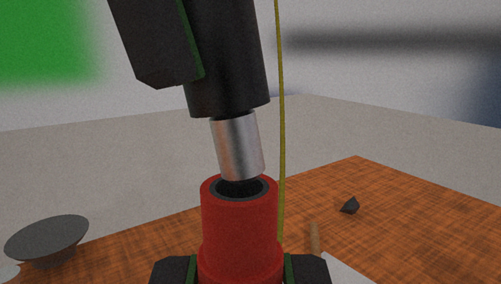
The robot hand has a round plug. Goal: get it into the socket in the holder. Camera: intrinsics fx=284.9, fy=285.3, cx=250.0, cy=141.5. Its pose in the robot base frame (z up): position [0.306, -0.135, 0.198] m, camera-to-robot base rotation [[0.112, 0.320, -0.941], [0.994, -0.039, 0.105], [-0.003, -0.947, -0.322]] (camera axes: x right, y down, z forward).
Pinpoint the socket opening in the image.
(239, 186)

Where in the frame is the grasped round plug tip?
(244, 177)

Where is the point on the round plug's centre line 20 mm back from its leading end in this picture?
(223, 75)

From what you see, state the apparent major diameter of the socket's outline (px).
48

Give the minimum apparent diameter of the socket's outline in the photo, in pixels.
22

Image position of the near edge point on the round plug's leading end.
(244, 183)

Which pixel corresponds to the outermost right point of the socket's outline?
(263, 186)

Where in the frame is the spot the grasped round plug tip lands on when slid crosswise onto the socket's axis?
(239, 179)

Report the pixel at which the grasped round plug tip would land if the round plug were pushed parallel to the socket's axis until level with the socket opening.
(244, 184)

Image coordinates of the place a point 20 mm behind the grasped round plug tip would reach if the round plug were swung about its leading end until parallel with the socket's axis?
(243, 73)

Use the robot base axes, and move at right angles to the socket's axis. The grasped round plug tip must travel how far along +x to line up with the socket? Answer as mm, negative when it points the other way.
1

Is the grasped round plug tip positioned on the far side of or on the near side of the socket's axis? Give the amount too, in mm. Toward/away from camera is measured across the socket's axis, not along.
1 mm to the far side

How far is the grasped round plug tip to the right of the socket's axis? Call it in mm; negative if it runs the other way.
1

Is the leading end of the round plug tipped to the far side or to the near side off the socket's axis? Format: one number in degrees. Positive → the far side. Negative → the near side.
-4

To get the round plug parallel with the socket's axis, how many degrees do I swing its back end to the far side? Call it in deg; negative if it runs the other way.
-4

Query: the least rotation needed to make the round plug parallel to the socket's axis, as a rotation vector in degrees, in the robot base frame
[-10, 4, 0]

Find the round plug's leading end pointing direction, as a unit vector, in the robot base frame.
[0.09, 0.17, -0.98]

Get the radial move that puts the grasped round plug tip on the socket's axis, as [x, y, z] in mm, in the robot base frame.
[0.9, -1.2, 0.0]

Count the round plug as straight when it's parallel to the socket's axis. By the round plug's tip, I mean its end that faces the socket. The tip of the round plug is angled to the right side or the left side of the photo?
It is angled to the right side.

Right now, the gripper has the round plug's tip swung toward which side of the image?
Right
